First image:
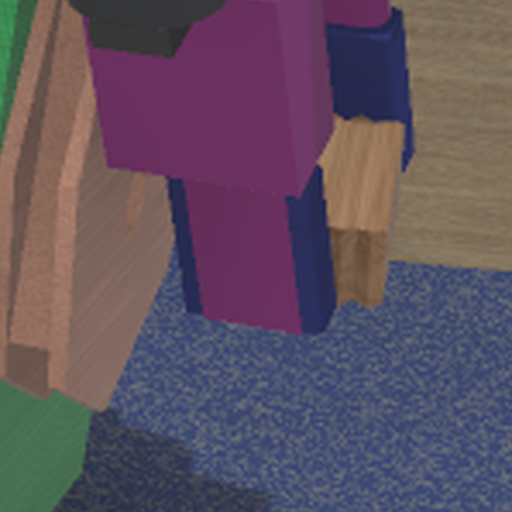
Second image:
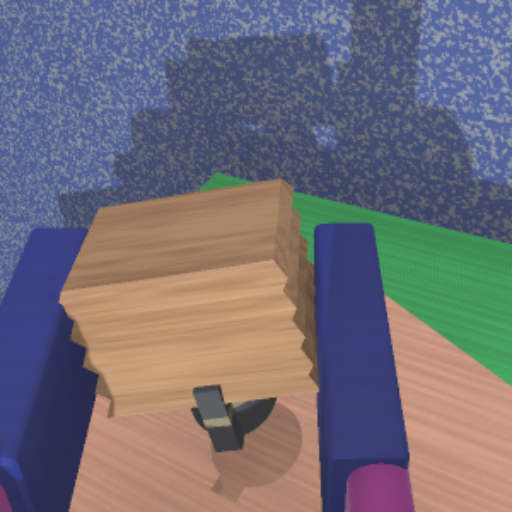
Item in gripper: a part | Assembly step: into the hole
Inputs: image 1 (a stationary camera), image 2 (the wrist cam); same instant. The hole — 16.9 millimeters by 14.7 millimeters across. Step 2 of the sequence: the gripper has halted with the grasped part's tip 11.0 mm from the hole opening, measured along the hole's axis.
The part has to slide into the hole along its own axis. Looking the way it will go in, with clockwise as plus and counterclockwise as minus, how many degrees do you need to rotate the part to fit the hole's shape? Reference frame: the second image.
+26°
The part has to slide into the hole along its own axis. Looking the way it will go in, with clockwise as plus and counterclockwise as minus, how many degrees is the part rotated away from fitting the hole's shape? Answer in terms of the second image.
-26°
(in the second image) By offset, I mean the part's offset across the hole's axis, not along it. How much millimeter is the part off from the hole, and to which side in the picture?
1.6 mm to the left
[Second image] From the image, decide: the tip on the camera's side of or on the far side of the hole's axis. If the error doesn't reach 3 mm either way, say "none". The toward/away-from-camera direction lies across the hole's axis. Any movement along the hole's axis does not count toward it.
none
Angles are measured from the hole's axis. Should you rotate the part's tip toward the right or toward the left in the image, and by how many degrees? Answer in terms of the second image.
Toward the left, 7°
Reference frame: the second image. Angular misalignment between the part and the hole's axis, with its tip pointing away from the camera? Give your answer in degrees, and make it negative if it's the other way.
1
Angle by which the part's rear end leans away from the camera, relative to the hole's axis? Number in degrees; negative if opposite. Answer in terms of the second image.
-1
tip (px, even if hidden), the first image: (201, 196)
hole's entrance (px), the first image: (136, 195)
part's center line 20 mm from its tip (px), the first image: (319, 206)
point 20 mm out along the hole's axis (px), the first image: (250, 218)
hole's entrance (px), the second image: (256, 440)
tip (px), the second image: (238, 399)
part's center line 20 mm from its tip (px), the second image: (202, 300)
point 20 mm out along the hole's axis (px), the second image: (240, 344)
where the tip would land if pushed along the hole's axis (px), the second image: (247, 451)
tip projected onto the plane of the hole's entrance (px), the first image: (138, 183)
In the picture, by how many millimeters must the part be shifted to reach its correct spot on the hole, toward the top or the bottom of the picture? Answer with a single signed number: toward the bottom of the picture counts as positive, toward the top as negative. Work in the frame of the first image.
+2.1 mm
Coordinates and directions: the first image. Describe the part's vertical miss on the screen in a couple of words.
Too far up
